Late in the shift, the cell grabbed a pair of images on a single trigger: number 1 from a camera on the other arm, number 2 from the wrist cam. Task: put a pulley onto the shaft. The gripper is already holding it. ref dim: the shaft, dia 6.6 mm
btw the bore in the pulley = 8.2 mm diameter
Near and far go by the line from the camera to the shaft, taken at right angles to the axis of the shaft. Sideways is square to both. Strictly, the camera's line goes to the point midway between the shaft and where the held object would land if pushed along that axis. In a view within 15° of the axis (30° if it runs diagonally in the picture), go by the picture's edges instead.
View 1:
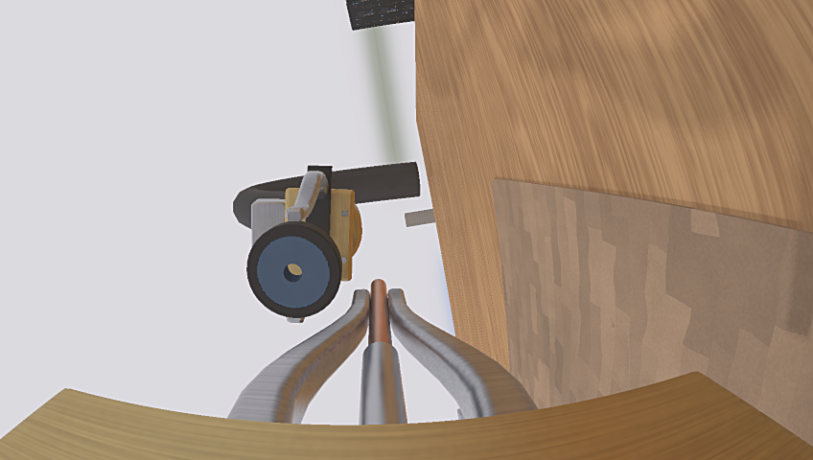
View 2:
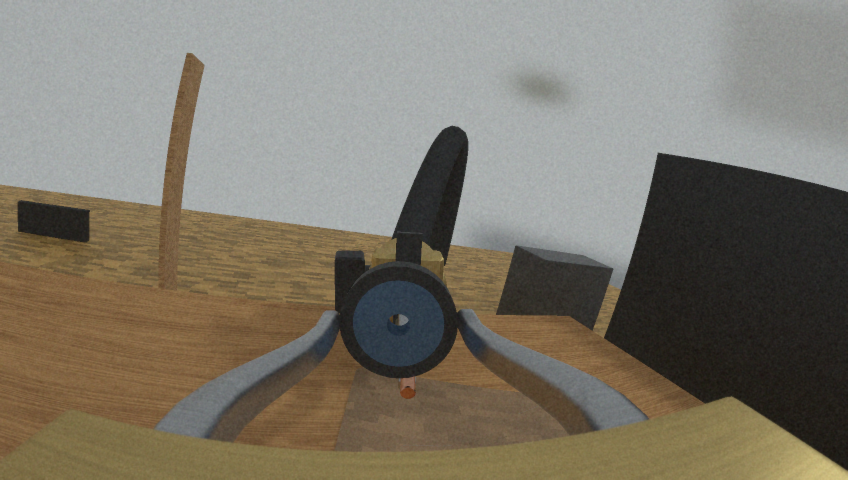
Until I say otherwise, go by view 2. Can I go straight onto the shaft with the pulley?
Not yet. Swing the pulley's rear end 2.9° to the far side, pivoting on its leading end. Move the pulley 3.3 mm right and 36.8 mm to the far side. Then slide it straight on.
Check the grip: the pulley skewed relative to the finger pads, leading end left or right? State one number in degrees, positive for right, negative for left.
+2.0
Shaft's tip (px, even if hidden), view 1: (378, 286)
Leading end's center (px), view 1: (292, 273)
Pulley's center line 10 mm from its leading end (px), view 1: (296, 267)
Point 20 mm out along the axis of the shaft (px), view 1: (378, 274)
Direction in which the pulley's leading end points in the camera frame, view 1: [0.13, 0.15, -0.98]
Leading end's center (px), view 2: (399, 315)
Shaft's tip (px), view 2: (408, 393)
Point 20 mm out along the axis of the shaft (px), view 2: (408, 420)
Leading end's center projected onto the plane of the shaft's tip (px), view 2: (399, 312)
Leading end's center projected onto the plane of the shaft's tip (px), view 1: (290, 275)
